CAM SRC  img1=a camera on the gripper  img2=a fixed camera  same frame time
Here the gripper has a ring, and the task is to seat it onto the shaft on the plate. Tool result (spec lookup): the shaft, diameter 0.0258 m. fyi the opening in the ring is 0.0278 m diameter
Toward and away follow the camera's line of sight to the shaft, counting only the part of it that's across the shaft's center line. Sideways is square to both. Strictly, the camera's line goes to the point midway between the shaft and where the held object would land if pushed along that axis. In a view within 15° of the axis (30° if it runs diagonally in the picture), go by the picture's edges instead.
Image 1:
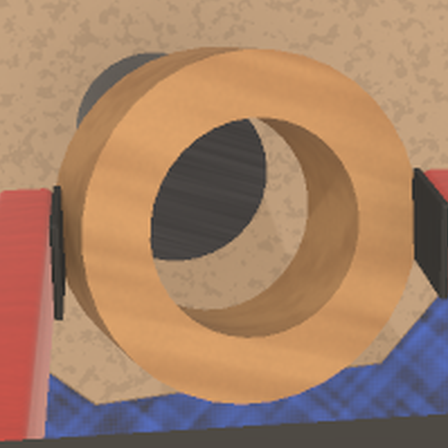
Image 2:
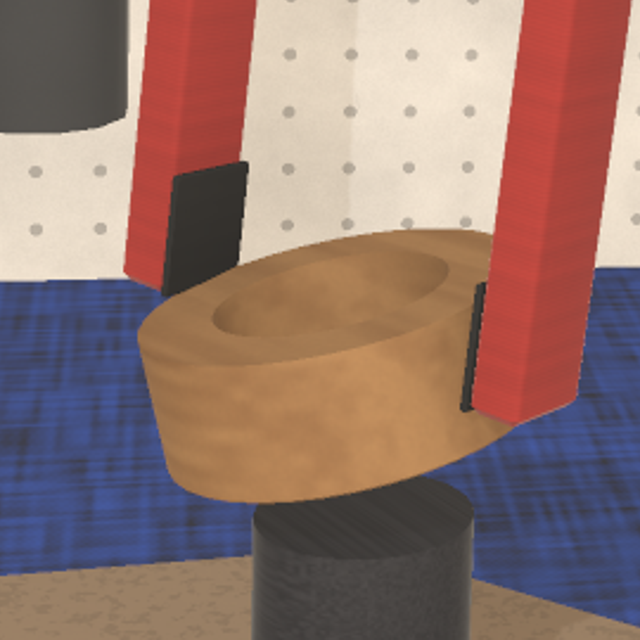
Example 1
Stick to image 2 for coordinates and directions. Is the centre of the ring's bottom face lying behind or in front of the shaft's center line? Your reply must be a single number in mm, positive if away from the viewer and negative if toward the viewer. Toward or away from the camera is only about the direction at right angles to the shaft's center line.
4.2
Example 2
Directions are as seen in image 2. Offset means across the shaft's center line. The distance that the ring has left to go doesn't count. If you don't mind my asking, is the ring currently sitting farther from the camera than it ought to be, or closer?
farther
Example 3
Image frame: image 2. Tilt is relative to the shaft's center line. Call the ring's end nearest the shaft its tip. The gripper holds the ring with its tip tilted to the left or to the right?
The tip is tilted to the right.
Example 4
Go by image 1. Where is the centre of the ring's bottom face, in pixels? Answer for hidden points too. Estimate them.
(213, 209)
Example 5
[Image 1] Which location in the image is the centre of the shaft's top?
(178, 175)
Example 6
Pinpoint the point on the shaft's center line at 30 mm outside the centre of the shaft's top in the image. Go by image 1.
(211, 235)
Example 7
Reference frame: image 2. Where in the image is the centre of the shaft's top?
(364, 513)
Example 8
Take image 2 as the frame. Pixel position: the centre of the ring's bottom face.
(359, 422)
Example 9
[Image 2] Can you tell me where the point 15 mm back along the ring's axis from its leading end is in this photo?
(334, 306)
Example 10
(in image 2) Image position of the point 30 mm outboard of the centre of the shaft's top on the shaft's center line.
(370, 275)
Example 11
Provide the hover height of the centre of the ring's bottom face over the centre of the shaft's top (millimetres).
10.0 mm
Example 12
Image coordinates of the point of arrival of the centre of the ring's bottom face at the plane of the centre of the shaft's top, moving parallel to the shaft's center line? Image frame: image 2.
(357, 499)
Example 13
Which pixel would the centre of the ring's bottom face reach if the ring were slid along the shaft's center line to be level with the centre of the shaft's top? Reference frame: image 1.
(202, 191)
